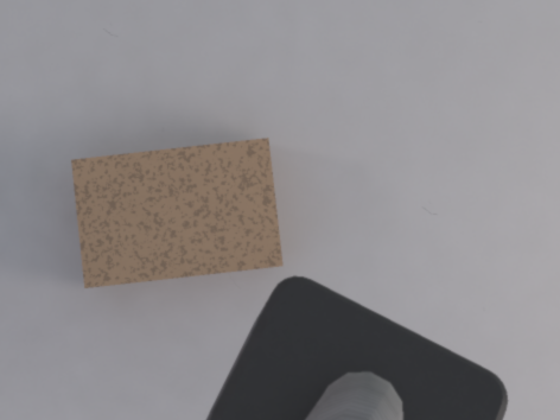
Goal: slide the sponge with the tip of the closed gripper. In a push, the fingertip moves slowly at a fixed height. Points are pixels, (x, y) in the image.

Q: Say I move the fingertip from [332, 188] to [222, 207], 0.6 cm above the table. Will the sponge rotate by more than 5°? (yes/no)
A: no
